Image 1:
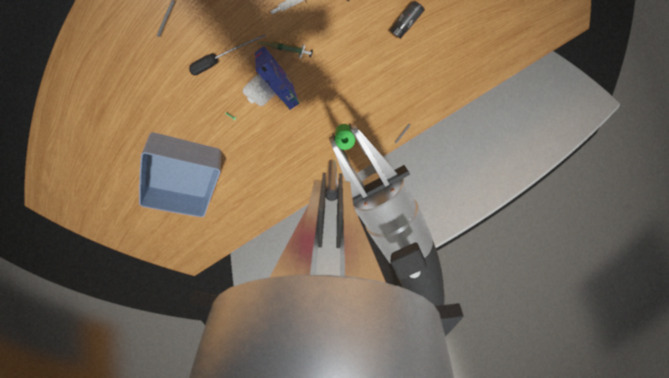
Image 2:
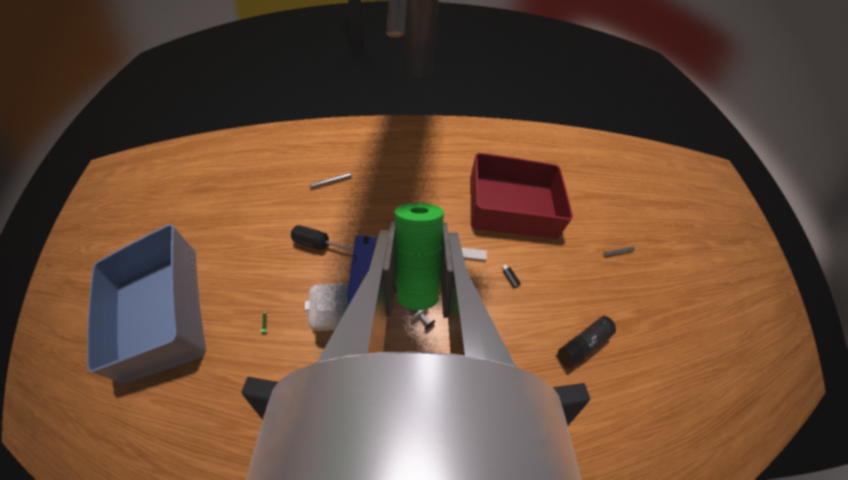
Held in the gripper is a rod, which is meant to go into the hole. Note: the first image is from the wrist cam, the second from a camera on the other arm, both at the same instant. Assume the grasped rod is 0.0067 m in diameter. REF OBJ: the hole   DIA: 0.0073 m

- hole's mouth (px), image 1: [345, 140]
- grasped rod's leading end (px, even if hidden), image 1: [331, 163]
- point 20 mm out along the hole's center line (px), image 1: [345, 145]
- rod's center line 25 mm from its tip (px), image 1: [331, 174]
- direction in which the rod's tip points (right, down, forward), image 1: [-0.01, -0.39, 0.92]
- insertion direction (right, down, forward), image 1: [0.01, -0.42, 0.91]
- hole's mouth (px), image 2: [419, 210]
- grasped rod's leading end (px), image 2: [395, 36]
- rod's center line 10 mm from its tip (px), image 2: [396, 11]
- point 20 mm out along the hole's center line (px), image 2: [420, 160]
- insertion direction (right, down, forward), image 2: [-0.02, 0.90, 0.43]
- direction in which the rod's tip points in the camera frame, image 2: [-0.06, 0.91, 0.41]
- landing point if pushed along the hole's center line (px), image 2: [394, 205]
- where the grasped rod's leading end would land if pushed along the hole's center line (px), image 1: [333, 141]
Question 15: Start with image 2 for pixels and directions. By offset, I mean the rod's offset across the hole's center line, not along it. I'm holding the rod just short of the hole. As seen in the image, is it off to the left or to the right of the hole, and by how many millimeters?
To the left, 10.1 mm
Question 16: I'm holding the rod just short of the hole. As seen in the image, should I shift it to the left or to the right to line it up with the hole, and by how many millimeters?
To the right, 10.1 mm
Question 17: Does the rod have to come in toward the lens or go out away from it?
in
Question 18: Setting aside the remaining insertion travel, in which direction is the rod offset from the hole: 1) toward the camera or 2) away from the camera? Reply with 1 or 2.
2
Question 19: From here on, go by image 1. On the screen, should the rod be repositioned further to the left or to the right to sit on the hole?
It should be repositioned further to the right.
